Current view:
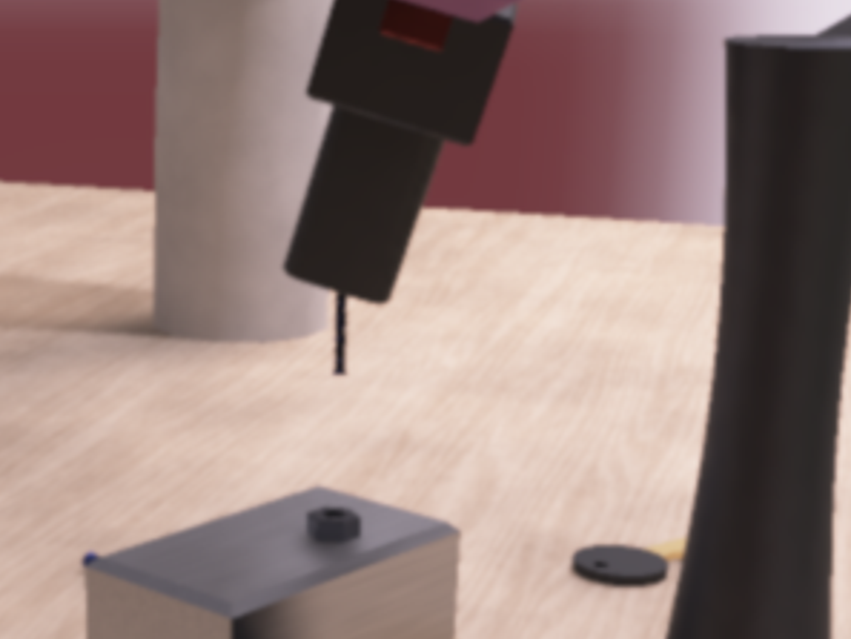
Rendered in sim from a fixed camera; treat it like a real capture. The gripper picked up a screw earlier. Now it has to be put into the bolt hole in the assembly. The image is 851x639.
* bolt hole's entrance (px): [333, 513]
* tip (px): [339, 375]
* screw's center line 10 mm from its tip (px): [340, 321]
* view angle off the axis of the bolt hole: 72 deg
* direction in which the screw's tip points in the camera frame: [-0.01, 1.00, 0.06]
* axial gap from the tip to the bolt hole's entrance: 26.3 mm
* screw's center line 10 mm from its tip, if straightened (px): [341, 322]
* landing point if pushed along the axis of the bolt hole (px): [334, 509]

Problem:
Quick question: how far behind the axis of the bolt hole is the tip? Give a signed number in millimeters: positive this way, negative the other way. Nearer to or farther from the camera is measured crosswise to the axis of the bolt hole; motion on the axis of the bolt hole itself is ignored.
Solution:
2.6

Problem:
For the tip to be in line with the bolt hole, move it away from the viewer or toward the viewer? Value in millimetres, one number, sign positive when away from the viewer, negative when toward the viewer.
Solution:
-2.6

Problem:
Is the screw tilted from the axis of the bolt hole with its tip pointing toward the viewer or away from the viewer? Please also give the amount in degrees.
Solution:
Can't tell exactly from this view: probably between 31 deg toward and 3 deg toward. A closer look or another angle would help.
